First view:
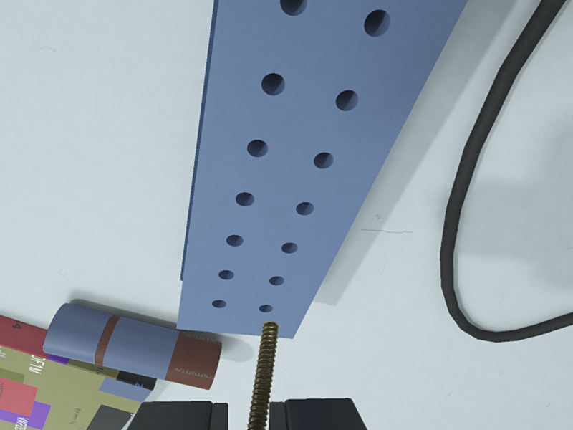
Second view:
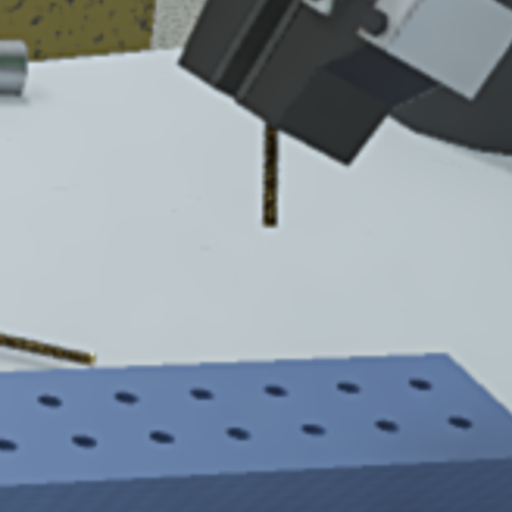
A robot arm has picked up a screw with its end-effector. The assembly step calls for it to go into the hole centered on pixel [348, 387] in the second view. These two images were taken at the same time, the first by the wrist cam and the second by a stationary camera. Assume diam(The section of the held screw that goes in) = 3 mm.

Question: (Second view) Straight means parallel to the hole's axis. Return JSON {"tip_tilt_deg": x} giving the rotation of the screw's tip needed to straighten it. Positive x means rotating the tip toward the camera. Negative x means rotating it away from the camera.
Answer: {"tip_tilt_deg": -2.8}

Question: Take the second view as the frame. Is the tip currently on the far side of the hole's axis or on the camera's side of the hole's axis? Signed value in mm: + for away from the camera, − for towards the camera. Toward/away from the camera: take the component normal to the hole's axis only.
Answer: -18
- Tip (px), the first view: (271, 324)
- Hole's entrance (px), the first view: (273, 84)
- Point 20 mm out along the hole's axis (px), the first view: (276, 145)
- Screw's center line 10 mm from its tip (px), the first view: (262, 383)
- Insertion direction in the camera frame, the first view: [-0.05, -0.70, 0.72]
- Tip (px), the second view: (269, 225)
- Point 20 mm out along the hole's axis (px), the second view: (370, 288)
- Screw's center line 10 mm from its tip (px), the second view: (270, 171)
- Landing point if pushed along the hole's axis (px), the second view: (233, 406)
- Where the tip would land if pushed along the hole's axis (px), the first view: (268, 190)
